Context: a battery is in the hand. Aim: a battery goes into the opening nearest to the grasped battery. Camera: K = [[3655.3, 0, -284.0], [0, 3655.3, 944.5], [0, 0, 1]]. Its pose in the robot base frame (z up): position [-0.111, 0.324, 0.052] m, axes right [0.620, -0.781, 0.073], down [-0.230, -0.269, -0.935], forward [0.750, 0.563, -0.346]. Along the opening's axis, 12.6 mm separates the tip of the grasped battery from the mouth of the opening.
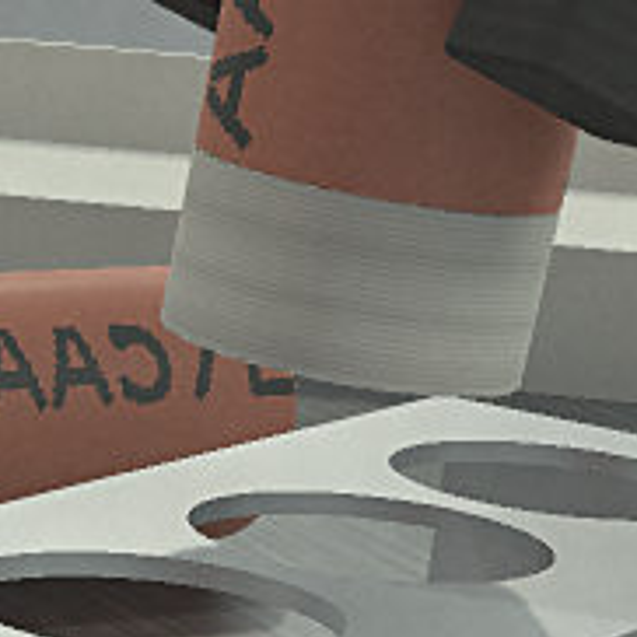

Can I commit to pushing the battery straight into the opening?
Not yet. Tilt the battery's top 4.5 deg left, pivoting on its lower end. Move the battery 3.9 mm right and 0.5 mm closer to the camera. Then guide it straight in.
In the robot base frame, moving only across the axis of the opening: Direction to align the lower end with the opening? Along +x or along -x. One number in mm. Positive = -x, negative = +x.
-1.4
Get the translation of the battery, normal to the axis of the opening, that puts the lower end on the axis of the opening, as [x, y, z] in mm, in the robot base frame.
[1.4, -3.7, 0.0]
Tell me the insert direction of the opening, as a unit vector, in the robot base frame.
[0.00, 0.00, -1.00]
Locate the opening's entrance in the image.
(369, 535)
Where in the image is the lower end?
(338, 355)
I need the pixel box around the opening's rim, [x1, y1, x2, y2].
[188, 491, 554, 583]
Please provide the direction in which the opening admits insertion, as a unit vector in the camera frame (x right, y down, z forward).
[-0.07, 0.94, 0.35]
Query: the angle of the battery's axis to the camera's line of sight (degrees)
80.7 deg
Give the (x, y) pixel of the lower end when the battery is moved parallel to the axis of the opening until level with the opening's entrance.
(315, 527)
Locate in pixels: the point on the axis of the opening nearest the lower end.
(393, 362)
